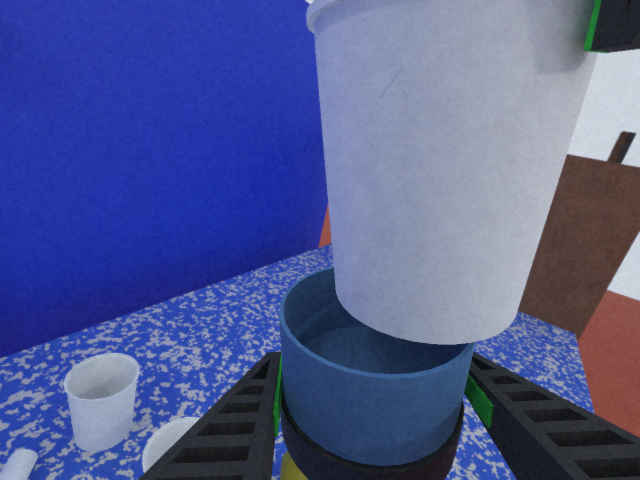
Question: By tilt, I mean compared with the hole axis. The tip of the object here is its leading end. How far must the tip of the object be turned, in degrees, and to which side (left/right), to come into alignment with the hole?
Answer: 2.0 degrees, left
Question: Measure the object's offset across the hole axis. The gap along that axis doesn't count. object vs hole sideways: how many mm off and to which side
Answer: 12.9 mm, right
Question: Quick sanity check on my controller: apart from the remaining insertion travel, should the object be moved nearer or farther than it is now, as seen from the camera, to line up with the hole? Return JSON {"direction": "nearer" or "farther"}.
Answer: {"direction": "nearer"}
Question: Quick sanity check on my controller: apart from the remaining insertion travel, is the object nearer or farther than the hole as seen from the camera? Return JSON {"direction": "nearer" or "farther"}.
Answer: {"direction": "farther"}
